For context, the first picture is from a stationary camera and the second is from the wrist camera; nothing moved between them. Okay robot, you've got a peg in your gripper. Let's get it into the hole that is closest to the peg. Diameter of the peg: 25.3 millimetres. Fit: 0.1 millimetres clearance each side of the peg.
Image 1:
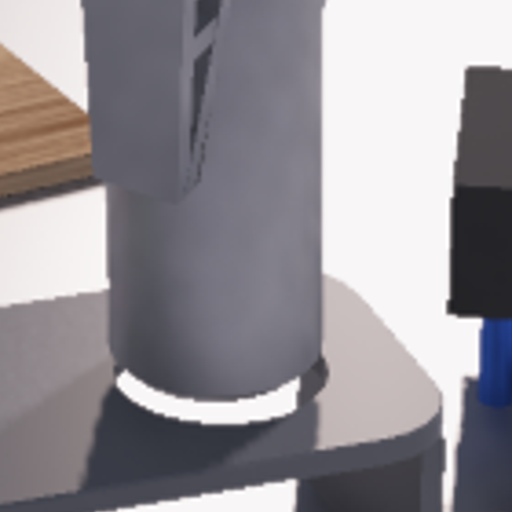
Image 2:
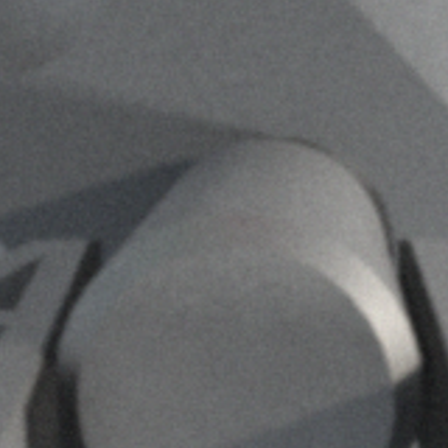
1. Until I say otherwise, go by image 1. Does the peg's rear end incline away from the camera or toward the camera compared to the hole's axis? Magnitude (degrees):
toward, 2°

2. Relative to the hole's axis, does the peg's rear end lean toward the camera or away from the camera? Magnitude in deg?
toward, 2°

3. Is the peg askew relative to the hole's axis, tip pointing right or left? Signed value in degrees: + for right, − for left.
+1

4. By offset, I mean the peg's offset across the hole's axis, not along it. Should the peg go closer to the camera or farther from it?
Farther

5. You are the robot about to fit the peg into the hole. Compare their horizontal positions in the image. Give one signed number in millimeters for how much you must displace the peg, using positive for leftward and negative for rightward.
-1 mm

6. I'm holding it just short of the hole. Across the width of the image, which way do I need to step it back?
To the right.
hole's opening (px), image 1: x=220, y=369
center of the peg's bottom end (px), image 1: x=215, y=356
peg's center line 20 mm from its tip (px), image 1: x=213, y=209
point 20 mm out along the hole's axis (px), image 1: x=222, y=220
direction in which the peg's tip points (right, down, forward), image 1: [0.06, 0.89, 0.46]
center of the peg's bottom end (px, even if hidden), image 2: x=268, y=254
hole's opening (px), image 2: x=279, y=252
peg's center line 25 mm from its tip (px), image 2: x=258, y=297
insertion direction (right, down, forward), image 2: [0.00, -0.20, 0.98]
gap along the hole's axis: 2 mm
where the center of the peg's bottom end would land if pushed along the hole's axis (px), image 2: x=267, y=251
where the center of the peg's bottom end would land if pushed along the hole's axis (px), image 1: x=215, y=374
